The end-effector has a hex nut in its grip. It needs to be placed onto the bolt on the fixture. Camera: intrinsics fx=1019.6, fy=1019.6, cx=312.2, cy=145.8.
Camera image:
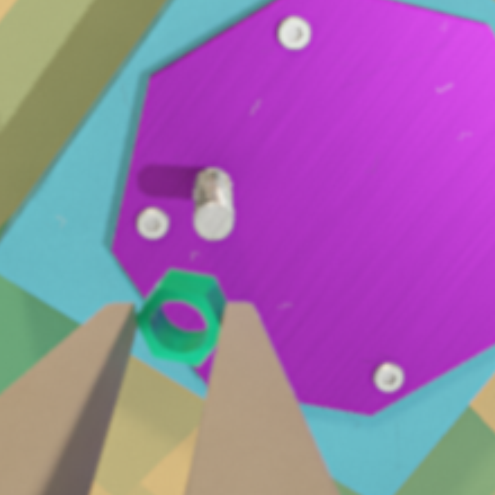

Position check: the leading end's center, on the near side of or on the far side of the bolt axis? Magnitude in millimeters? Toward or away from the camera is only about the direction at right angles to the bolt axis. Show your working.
Leading end at (190, 306), bolt at (213, 222)
Gap along the axis ≈ 30.0 mm
Pushed straight on, it lands at (192, 222)
Its miss has a component of 0.7 px to the far side
Scale that way ≈ 6.27 px/mm
Offset = 0.7 / 6.27 = 0.1 mm
Answer: 0.1 mm to the far side

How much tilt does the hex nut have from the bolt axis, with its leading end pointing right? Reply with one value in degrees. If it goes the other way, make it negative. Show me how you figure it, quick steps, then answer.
Leading end at (190, 306)
10 mm back along its center line: (166, 349)
If it were straight, that would be at (188, 343)
The difference has a component of 22.2 px left
At about 8.93 px/mm, that's 22.2 / 8.93 = 2.5 mm
Its tail end leans asin(2.5 / 10) = 14° that way, so its leading end points right
Answer: 14
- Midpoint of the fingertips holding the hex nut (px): (181, 317)
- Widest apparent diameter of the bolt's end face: 39 px
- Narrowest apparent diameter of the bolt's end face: 36 px
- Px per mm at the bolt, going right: 6.7
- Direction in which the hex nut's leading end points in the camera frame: [0.15, -0.34, 0.93]
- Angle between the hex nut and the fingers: 9 degrees
